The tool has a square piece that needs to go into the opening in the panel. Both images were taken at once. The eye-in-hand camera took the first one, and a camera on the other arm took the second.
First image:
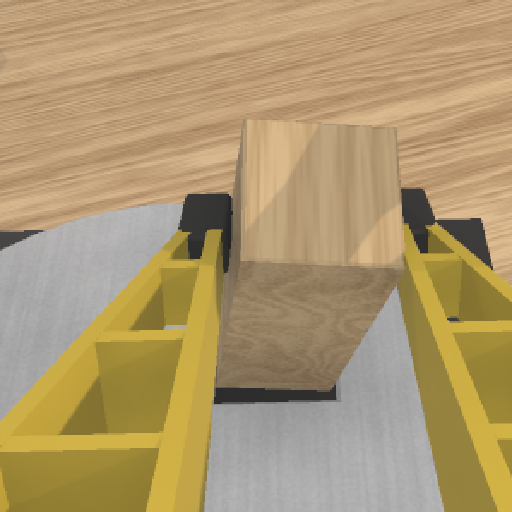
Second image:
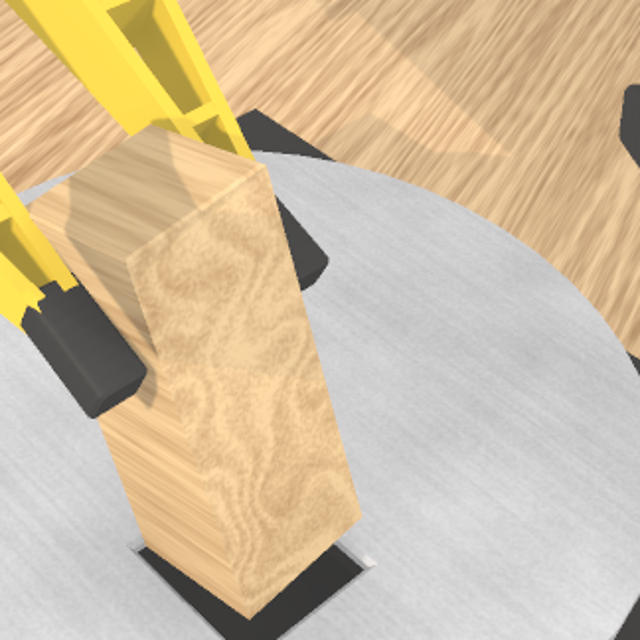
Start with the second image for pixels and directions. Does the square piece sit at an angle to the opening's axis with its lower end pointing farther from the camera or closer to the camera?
closer
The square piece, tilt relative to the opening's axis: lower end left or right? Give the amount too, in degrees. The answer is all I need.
right, 18 deg
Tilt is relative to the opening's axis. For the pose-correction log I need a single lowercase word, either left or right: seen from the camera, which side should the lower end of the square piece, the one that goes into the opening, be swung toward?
left
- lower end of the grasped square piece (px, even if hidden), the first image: (273, 334)
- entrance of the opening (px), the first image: (274, 348)
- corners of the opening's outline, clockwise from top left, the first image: (217, 303), (330, 300), (336, 398), (213, 401)
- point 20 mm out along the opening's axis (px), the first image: (271, 292)
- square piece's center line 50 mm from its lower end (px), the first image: (307, 235)
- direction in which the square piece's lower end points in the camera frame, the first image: [-0.12, 0.43, 0.89]
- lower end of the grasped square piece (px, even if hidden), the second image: (253, 533)
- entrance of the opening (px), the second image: (251, 554)
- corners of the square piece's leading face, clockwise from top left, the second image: (151, 547), (256, 459), (358, 519), (250, 618)
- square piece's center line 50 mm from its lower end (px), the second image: (169, 280)
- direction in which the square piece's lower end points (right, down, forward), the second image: [0.26, 0.83, 0.49]
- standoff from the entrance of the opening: 5.2 mm
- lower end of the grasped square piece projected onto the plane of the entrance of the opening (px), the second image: (251, 554)
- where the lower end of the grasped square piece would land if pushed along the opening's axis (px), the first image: (274, 348)
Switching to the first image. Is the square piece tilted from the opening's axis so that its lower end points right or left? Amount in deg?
left, 7 deg
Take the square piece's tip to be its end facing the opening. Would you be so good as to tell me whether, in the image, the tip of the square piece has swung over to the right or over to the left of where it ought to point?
It has swung 7° over to the left.
